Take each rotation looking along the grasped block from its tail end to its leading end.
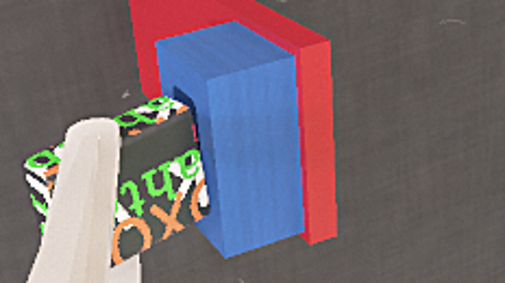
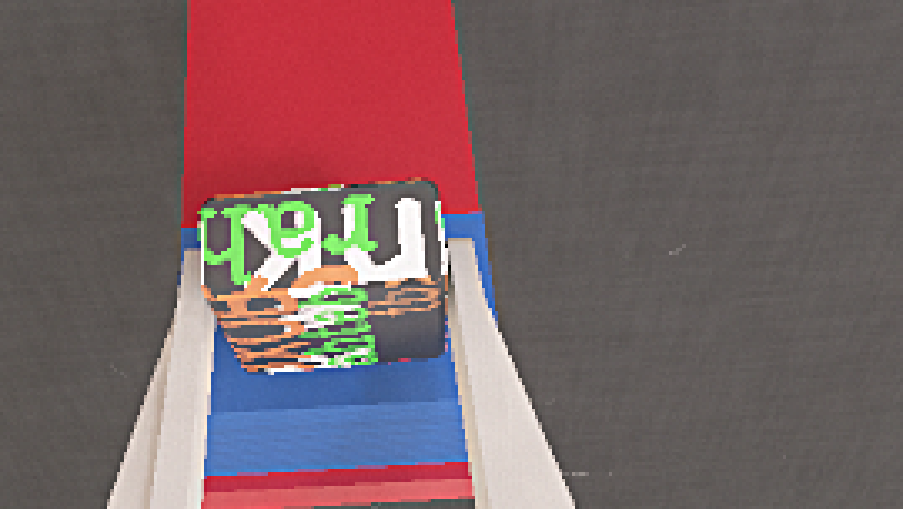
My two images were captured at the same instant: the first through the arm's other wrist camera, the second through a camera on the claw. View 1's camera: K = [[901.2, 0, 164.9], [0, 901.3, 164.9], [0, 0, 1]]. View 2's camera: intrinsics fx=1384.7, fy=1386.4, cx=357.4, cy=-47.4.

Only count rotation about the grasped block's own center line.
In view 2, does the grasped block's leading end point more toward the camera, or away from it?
Away
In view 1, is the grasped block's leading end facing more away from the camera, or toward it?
Away
